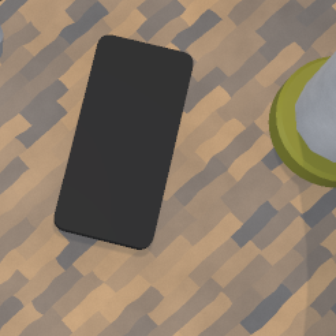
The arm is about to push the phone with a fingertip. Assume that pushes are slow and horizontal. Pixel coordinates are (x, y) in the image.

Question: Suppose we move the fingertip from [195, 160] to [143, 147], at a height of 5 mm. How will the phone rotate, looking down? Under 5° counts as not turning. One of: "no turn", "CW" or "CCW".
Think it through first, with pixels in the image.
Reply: In the image, it goes mostly left.
The center of mass is at [124, 140].
The push's line passes through the center of mass.
Pushing left, through the center of mass, slides it with almost no turn.
Answer: no turn
